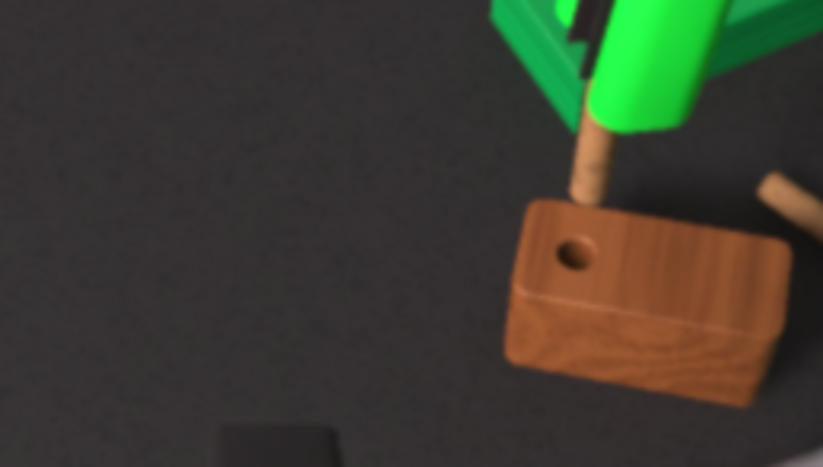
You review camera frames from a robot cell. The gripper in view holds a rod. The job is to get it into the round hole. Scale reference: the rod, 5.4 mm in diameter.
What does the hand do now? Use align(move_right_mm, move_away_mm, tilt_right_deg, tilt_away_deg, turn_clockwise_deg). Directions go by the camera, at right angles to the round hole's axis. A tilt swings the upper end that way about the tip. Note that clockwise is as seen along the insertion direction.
align(-0.2, 0.0, 0, 0, 0)

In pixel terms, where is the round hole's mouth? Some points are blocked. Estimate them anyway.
(576, 253)

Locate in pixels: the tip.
(588, 192)

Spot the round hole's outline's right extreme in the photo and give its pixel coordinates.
(595, 256)

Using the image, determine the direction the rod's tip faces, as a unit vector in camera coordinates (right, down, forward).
[0.02, 0.53, 0.85]

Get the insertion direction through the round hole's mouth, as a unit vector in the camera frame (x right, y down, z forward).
[0.02, 0.53, 0.85]

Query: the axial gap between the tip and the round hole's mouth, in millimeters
16.3 mm

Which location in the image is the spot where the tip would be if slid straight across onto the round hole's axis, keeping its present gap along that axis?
(587, 192)

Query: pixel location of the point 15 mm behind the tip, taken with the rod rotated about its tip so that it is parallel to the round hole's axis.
(599, 131)
